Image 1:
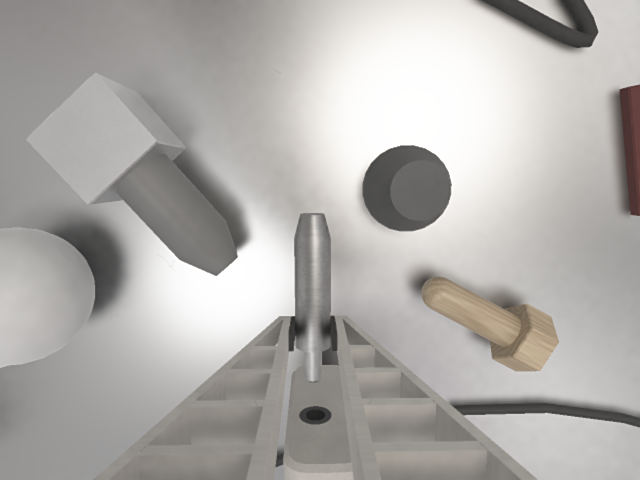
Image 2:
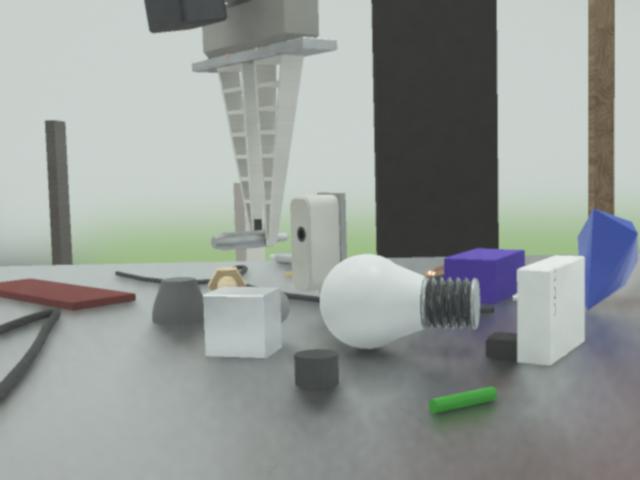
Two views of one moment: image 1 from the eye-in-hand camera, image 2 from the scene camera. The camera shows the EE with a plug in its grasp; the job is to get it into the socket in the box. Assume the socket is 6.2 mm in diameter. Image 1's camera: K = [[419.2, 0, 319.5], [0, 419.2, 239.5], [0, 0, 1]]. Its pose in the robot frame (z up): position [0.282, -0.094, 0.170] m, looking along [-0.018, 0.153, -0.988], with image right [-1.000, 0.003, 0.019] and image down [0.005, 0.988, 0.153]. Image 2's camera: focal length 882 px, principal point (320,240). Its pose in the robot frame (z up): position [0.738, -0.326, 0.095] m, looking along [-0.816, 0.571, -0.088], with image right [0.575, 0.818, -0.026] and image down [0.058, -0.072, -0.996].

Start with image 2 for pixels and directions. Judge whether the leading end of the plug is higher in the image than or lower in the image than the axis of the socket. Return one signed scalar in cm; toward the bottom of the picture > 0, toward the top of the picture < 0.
0.07
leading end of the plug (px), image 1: (313,379)
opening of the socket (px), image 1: (315,415)
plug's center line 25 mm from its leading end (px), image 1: (312,300)
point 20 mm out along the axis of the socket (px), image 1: (315,353)
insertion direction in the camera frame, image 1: [0.00, 0.99, 0.15]
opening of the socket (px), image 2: (301,234)
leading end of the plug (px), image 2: (286,236)
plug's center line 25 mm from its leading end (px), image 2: (251,239)
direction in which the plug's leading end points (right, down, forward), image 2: [0.82, -0.07, 0.57]
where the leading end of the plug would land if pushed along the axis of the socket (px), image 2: (301,235)
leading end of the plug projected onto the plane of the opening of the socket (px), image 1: (313,414)
